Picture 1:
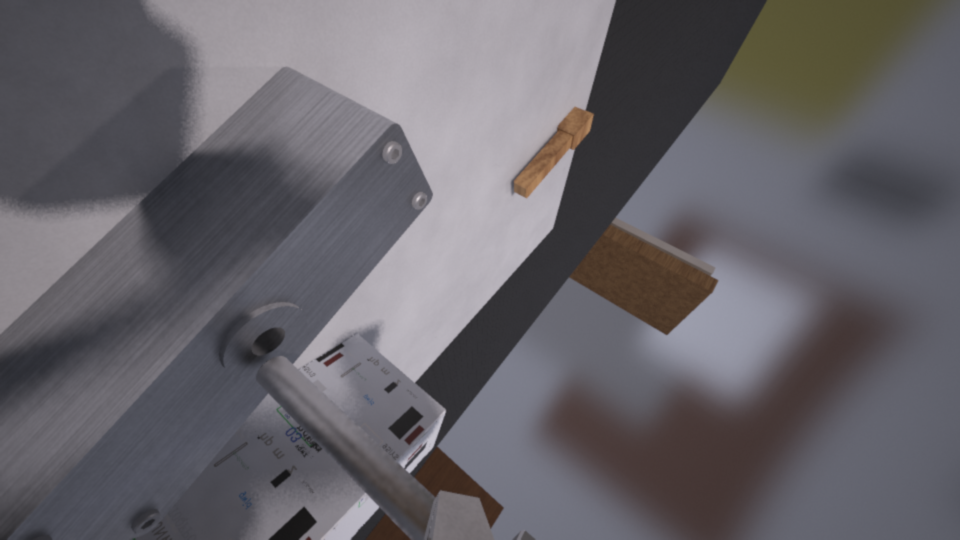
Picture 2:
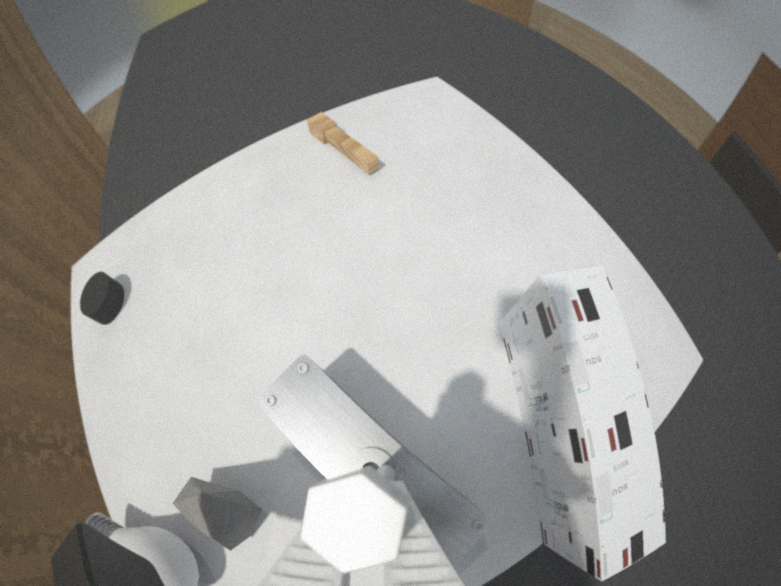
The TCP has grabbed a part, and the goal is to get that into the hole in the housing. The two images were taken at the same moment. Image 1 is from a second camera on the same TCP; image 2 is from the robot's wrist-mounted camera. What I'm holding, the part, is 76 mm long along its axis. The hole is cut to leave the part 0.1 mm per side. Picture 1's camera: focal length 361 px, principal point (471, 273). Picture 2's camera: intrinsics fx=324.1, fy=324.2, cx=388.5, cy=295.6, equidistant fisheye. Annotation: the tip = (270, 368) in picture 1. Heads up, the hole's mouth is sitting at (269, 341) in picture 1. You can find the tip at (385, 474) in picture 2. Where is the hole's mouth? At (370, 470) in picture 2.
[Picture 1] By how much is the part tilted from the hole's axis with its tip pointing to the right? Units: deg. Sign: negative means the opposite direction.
-1
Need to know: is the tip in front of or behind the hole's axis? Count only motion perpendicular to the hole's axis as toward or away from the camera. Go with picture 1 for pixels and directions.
Behind
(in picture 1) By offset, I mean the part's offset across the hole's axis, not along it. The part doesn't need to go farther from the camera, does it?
No, it doesn't.
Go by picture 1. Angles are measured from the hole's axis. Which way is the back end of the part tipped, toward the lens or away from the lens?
Toward the lens
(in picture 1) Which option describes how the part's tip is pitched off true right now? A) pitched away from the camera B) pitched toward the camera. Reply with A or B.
A
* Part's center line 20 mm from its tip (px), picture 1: (325, 421)
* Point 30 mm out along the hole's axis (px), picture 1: (353, 426)
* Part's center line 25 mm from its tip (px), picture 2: (379, 483)
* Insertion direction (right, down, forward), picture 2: [0.03, 0.40, 0.92]
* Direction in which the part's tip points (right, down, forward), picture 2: [0.07, 0.41, 0.91]
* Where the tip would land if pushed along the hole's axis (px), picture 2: (386, 473)
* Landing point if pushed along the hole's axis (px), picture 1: (263, 361)
